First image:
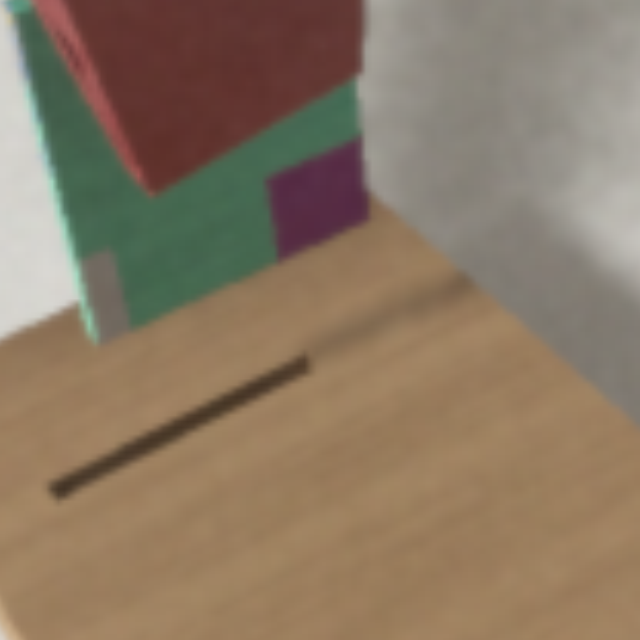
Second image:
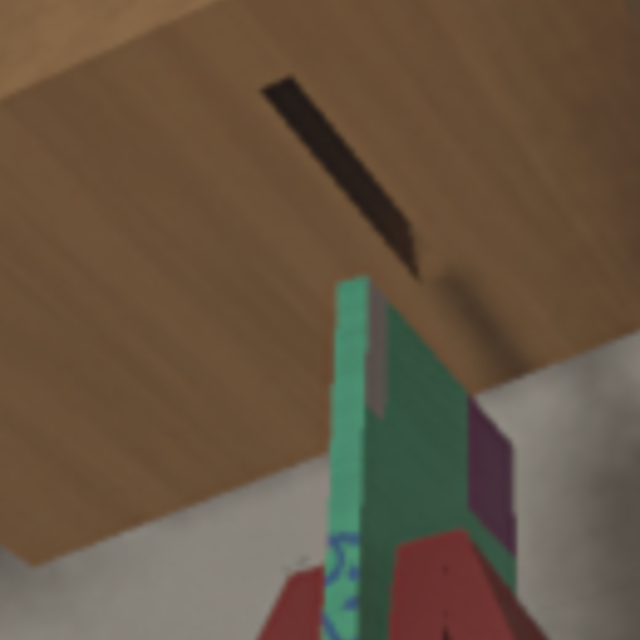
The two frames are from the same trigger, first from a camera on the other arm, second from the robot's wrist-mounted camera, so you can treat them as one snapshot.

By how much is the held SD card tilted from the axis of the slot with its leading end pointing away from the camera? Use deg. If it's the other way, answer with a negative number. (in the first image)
+9
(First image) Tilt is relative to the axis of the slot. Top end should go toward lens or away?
away
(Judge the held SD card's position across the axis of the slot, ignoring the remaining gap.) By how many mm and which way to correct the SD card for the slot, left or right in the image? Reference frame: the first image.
6.9 mm left
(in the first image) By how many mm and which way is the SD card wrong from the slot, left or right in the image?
6.9 mm right
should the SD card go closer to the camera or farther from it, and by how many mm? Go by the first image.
closer to the camera, 2.3 mm
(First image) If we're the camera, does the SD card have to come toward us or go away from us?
toward us
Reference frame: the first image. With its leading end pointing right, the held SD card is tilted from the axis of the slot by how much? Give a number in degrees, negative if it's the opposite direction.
-3
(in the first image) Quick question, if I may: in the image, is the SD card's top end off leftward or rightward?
It is off 3° rightward.
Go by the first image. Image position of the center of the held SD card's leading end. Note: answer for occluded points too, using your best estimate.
(231, 276)
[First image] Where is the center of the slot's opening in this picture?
(184, 424)
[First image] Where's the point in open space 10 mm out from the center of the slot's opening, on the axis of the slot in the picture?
(154, 329)
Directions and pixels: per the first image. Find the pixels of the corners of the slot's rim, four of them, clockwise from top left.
(45, 485), (307, 352), (321, 366), (56, 501)
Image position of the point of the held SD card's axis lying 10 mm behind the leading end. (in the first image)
(214, 181)
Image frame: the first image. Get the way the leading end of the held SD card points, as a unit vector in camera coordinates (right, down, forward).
[0.00, 0.61, 0.79]
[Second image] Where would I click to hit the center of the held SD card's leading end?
(432, 367)
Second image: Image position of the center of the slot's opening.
(361, 187)
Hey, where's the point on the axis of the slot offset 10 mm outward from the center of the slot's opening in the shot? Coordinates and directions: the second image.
(378, 301)
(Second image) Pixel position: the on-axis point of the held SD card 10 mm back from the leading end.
(431, 500)
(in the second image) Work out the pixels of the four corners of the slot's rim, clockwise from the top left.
(257, 89), (291, 74), (450, 272), (420, 285)
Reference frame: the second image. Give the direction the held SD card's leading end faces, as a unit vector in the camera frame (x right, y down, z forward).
[-0.01, -0.80, 0.60]
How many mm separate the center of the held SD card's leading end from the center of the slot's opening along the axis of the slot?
11.2 mm
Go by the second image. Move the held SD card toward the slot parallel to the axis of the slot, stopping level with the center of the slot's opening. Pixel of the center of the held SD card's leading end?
(410, 241)
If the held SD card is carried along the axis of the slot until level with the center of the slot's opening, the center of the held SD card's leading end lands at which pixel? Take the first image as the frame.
(260, 383)
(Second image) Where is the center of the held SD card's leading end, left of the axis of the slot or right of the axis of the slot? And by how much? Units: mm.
right, 2.8 mm
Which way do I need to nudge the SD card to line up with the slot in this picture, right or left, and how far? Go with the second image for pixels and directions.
Left, 2.8 mm
